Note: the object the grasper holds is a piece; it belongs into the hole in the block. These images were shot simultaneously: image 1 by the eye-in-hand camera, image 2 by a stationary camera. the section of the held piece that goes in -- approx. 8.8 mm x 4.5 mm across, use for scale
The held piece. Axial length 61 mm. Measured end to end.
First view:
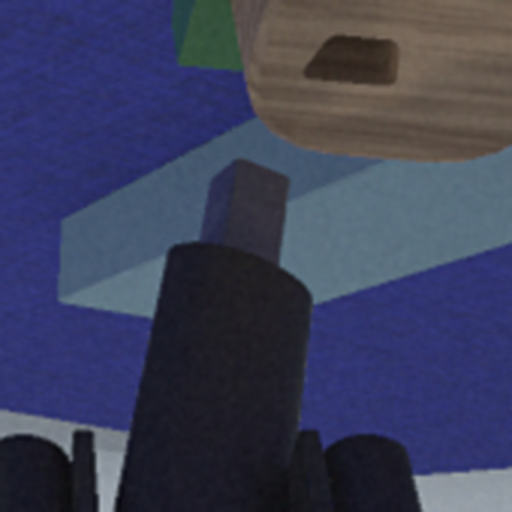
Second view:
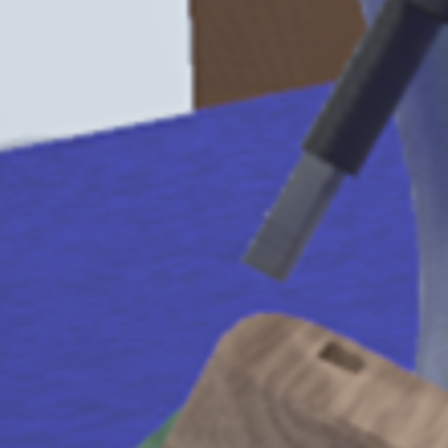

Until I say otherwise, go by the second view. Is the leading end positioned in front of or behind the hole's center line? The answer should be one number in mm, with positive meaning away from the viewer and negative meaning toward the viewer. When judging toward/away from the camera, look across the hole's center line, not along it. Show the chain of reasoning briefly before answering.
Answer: The second view: leading end at x=264, y=273, hole at x=342, y=358
The first view: leading end at x=255, y=181, hole at x=356, y=60
Let g be the gap along the axis, d the offset away from the second view's camera, and s the offset to the right in the second view
s ≈ -13.5 mm
In the second view it looks 5.0 mm out along the axis: 0.97 g + 0.26 d = 5.0
In the first view it looks -13.0 mm across the axis (right is positive): -0.91 d + 0.42 s = -13.0
Solving: g = 3.0 mm, d = 8.1 mm
Answer: 8.1
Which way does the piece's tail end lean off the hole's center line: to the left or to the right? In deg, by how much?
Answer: Right, 1 degree
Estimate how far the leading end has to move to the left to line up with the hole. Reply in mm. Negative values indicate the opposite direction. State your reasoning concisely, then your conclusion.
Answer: Leading end at x=264, y=273, hole at x=342, y=358
Gap along the axis ≈ 3.0 mm
Pushed straight in, it lands at x=252, y=294
Its miss has a component of 109.8 px to the left
Scale that way ≈ 8.13 px/mm
Offset = 109.8 / 8.13 = 13.5 mm
Answer: -13.5
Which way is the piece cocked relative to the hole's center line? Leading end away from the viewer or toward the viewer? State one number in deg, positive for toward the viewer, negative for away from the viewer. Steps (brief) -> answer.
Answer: If it were straight, the piece would be seen about 75° from end-on
It's seen about 89° from end-on
Its tail end leans 89 - 75 = 14° away from the viewer, so its leading end points toward the viewer
Answer: 14
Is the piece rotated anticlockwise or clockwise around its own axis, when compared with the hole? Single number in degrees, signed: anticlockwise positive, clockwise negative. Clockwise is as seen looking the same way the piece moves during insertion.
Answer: -10
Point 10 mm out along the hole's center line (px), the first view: x=373, y=124
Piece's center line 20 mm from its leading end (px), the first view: x=235, y=309
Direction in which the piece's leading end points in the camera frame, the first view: [0.23, -0.74, 0.64]
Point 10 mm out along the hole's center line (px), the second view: x=381, y=288
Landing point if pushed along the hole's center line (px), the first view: x=252, y=162
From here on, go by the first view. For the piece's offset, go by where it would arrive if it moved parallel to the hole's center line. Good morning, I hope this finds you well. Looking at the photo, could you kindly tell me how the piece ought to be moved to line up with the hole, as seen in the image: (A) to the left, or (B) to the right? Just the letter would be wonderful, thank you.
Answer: B
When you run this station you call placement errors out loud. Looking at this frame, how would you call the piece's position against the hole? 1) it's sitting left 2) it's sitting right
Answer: 1
